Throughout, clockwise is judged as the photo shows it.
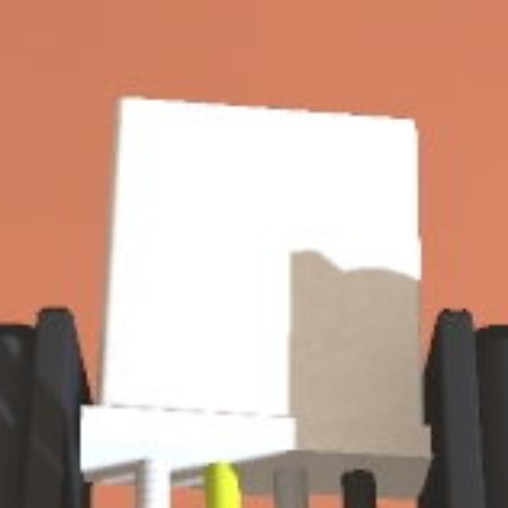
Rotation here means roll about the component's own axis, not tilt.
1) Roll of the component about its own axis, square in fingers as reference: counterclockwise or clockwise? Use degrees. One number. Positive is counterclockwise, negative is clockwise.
-6
